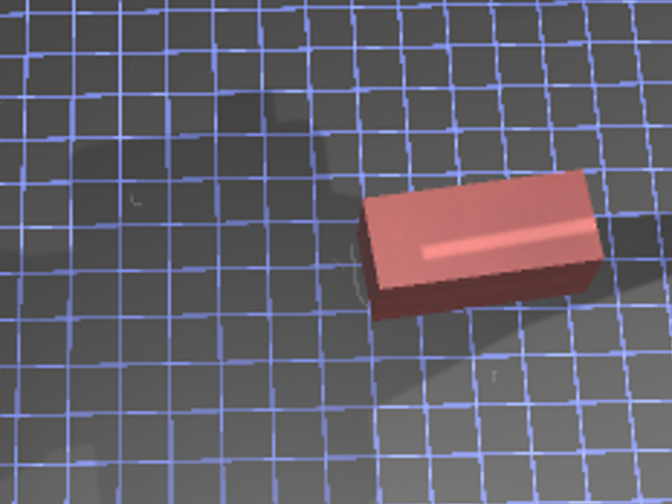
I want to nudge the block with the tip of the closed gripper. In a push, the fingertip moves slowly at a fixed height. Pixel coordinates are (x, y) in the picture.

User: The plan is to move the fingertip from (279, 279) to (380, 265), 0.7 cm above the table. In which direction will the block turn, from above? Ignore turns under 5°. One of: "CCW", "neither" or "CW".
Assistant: neither

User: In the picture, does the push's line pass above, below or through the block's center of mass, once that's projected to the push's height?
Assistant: Through it

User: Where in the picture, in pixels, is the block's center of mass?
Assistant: (476, 246)

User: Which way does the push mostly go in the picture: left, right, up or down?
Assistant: right
